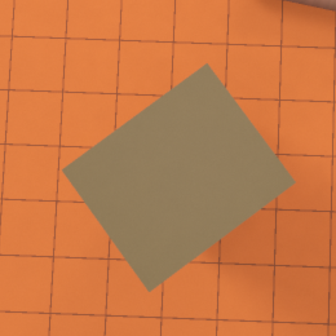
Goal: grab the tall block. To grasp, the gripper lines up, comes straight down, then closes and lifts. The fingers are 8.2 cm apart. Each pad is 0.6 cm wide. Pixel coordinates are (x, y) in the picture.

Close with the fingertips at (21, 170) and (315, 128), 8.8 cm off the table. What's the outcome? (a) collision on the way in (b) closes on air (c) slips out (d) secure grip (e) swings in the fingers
d
